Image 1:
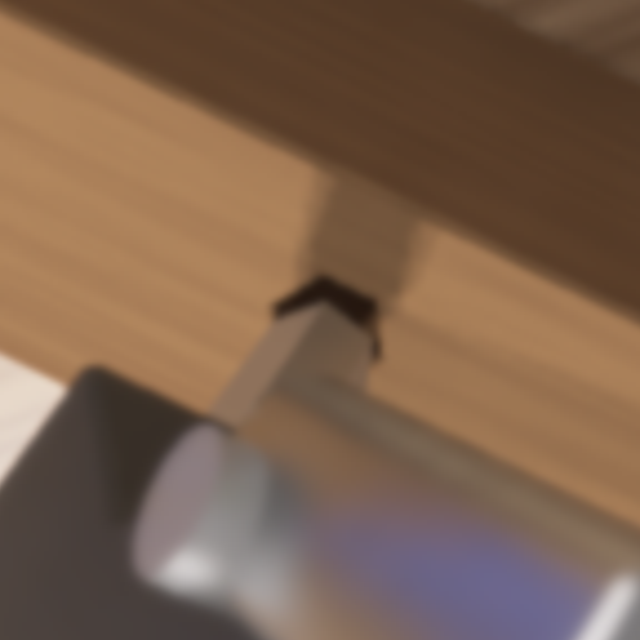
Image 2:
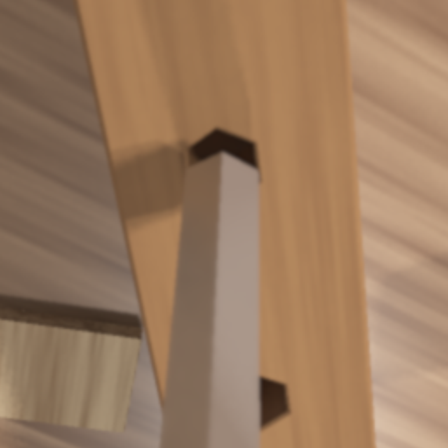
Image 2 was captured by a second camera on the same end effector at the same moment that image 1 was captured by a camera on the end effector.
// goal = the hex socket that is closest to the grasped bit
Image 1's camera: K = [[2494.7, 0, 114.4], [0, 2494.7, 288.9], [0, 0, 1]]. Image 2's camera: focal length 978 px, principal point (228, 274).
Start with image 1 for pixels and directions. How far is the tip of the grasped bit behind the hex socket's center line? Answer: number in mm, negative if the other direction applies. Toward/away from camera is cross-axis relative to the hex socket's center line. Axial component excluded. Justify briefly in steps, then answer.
Image 1: leading end at (321, 355), hex socket at (327, 330)
Image 2: leading end at (222, 184), hex socket at (221, 167)
Let g be the gap along the axis, d the offset away from image 1's camera, and s the offset to the right in image 1
s ≈ 0.0 mm
In image 1 it looks 1.5 mm out along the axis: 0.47 g + 0.88 d = 1.5
In image 2 it looks 1.4 mm out along the axis: 0.43 g - 0.25 d - 0.86 s = 1.4
Solving: g = 3.2 mm, d = 0.0 mm
So: 0.0

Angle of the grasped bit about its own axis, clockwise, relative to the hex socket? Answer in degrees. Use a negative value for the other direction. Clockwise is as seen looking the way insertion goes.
8
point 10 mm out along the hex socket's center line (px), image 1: (305, 413)
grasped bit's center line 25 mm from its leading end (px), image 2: (211, 417)
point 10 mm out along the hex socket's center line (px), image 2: (225, 224)
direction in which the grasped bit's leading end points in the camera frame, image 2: [0.02, -0.65, 0.76]
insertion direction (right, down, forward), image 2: [-0.04, -0.53, 0.85]
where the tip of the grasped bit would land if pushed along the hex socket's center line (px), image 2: (220, 167)
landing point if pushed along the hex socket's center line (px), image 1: (327, 330)

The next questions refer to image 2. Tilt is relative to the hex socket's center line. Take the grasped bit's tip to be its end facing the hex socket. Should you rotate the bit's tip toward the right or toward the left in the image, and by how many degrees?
Toward the left, 4°

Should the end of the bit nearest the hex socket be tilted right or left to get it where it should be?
left
